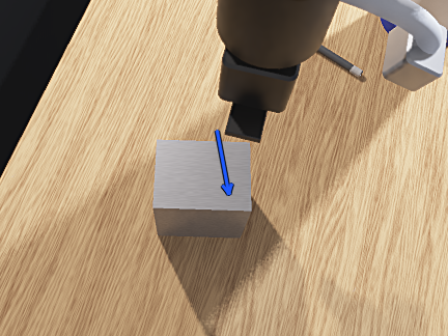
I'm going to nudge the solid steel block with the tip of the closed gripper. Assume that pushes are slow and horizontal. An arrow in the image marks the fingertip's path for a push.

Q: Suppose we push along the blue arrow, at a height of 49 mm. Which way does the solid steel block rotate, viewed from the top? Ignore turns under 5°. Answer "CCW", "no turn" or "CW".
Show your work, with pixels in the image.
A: The push goes from [217, 131] to [228, 193].
In the image, it goes mostly down.
The center of mass is at [200, 191].
The push's line passes right of the center of mass.
Pushing down, right of the center of mass, turns it clockwise.
Answer: CW
